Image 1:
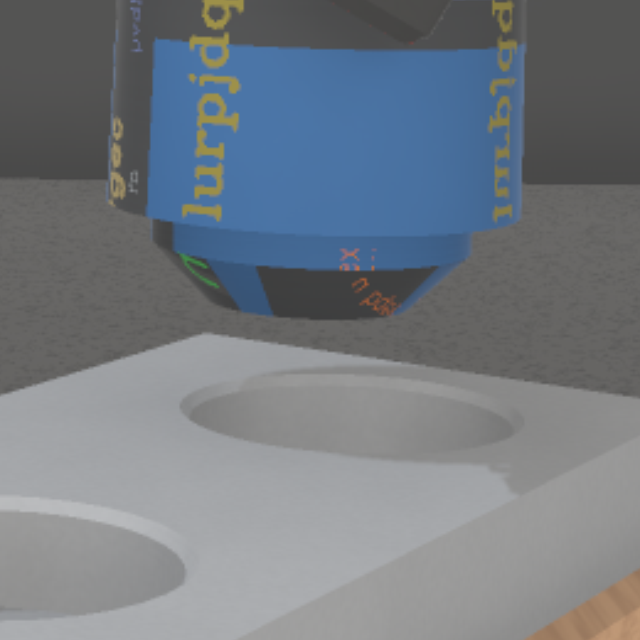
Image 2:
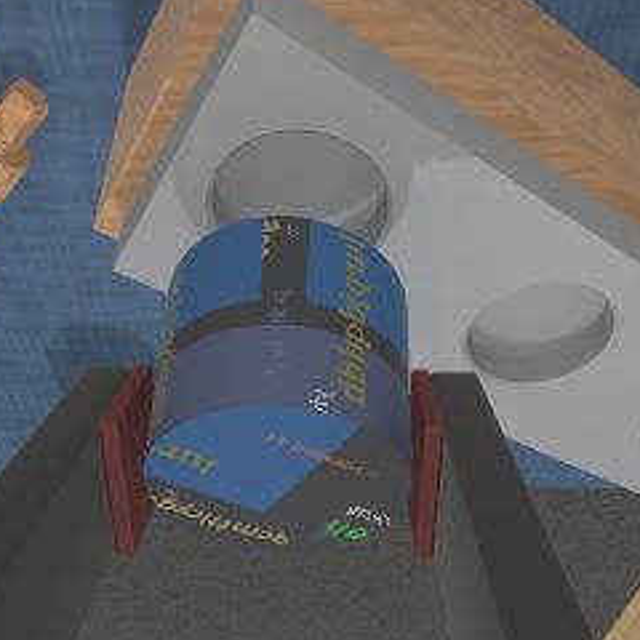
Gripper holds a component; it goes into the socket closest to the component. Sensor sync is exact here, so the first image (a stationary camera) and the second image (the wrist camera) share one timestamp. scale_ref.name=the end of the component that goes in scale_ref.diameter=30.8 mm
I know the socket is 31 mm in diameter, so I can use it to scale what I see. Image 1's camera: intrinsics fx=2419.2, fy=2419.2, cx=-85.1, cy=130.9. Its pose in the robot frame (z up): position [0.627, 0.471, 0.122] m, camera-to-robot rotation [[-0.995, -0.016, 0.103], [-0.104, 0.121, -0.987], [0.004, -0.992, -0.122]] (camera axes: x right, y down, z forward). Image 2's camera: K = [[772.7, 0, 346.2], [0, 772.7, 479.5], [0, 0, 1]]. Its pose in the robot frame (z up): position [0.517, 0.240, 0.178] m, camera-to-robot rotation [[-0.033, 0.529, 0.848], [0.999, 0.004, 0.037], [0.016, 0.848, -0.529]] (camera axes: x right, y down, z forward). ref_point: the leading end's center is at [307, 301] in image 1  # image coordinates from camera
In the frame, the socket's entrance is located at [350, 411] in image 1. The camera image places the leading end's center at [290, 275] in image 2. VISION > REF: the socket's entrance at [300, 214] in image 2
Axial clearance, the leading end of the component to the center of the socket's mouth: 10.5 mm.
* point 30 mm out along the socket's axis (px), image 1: [358, 105]
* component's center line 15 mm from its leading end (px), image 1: [313, 148]
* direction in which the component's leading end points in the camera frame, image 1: [-0.02, 0.99, 0.11]
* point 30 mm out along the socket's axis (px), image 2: [297, 343]
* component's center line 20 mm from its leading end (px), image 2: [286, 362]
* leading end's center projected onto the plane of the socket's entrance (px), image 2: [291, 234]
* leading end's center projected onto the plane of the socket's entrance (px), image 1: [305, 406]
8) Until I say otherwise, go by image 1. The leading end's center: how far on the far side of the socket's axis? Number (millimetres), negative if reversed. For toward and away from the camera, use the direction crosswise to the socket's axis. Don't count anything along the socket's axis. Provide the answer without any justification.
1
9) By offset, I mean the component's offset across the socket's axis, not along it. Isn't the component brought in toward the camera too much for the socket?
No
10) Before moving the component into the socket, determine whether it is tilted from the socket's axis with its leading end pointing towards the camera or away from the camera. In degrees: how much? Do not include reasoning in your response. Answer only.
1° towards
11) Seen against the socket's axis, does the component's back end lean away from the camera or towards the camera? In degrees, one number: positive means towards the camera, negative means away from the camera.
-1
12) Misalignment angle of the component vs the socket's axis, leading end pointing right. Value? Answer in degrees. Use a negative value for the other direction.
-1
